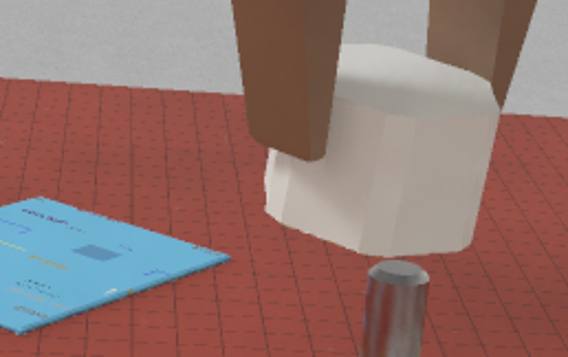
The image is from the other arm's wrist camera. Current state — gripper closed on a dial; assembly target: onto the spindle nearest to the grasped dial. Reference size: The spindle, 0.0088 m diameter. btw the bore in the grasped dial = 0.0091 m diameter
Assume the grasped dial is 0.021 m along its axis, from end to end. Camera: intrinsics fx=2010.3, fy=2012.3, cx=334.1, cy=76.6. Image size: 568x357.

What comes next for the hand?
Tilt the dial's top 5 deg left and 4 deg to the far side, pivoting on its lower end. Move the dial 5.7 mm right and 5.5 mm to the near side. Then push it straight on.
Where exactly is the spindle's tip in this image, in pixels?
(399, 267)
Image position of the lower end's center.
(365, 213)
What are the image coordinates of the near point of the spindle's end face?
(399, 274)
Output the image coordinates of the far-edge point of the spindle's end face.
(400, 260)
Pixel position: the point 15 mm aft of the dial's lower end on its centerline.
(385, 116)
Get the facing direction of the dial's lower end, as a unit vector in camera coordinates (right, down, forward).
[-0.18, 0.94, 0.30]
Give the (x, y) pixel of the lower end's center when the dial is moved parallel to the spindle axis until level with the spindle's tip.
(361, 251)
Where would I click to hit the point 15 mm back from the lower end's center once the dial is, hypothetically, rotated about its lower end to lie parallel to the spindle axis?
(376, 112)
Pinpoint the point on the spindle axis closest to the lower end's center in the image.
(404, 228)
